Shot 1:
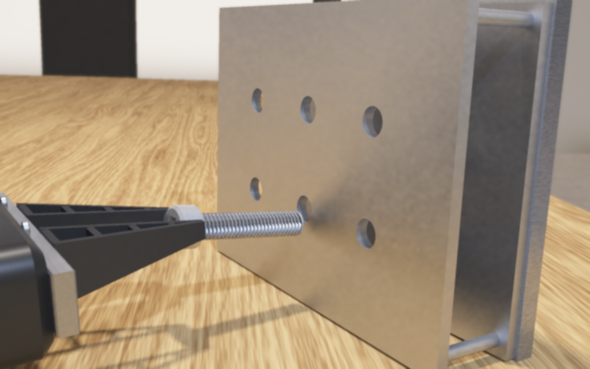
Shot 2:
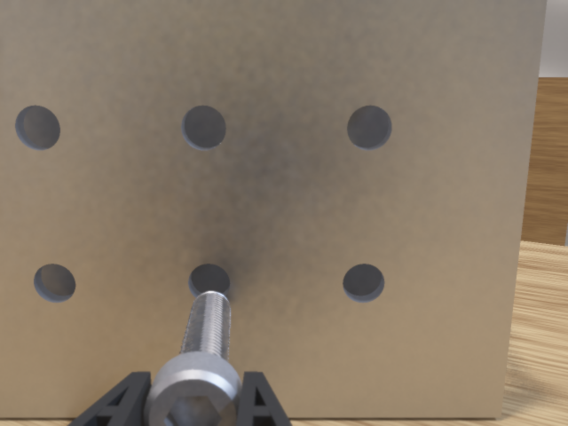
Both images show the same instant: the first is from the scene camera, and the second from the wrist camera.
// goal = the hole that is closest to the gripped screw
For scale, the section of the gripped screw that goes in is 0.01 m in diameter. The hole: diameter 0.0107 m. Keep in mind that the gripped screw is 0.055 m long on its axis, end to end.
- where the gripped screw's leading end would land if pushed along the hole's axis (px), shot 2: (213, 303)
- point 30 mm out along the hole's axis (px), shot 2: (190, 338)

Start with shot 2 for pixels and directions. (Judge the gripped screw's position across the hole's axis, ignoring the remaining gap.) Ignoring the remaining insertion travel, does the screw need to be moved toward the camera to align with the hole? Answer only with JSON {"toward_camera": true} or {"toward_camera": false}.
{"toward_camera": true}

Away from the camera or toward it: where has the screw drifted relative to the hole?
Away from it
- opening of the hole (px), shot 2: (209, 283)

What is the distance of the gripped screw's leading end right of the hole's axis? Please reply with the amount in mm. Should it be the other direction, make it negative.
3

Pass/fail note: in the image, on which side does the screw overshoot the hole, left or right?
Right

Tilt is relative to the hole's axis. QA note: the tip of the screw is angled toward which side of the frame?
Left

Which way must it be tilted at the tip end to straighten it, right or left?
right
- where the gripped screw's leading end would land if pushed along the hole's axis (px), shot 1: (304, 222)
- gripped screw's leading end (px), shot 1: (296, 223)
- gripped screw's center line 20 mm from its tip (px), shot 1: (255, 224)
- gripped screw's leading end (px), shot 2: (211, 309)
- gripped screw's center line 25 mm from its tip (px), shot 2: (205, 347)
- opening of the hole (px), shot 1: (304, 208)

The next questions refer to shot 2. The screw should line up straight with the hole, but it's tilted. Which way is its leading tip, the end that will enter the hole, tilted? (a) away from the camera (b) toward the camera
a

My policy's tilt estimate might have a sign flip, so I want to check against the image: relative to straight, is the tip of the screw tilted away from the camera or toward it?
The tip is tilted away from the camera.
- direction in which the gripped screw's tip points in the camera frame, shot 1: [0.79, 0.01, 0.61]

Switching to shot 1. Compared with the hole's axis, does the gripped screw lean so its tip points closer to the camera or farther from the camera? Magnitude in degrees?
6 degrees farther
